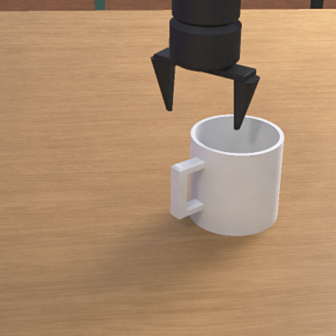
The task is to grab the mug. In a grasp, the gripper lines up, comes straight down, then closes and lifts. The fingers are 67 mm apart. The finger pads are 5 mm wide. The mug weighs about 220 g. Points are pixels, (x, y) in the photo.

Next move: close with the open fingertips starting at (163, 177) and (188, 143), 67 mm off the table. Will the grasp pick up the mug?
No
